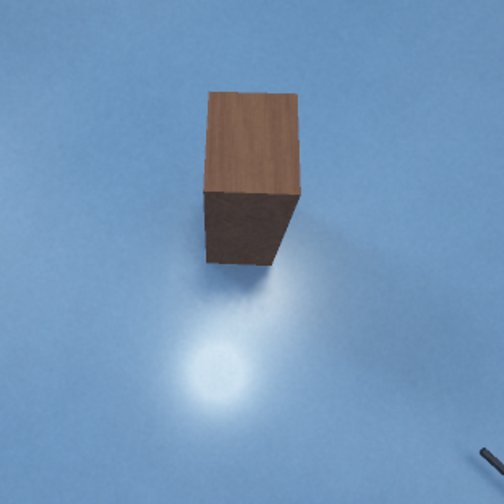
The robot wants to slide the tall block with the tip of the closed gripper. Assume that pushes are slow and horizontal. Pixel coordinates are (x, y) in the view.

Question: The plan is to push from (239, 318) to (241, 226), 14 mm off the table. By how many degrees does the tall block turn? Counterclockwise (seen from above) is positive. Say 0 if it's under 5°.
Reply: 0
